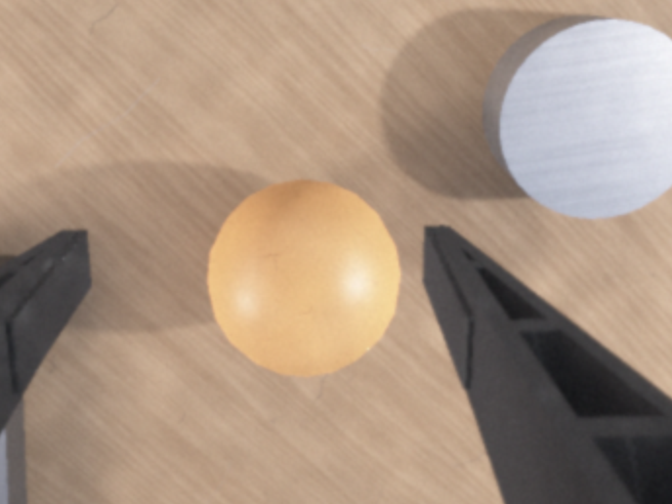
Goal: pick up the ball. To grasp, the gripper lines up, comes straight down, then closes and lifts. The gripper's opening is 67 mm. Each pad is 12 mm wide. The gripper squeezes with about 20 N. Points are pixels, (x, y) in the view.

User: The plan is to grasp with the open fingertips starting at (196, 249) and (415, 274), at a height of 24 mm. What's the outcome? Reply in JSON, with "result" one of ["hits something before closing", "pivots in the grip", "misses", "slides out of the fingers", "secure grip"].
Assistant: {"result": "secure grip"}
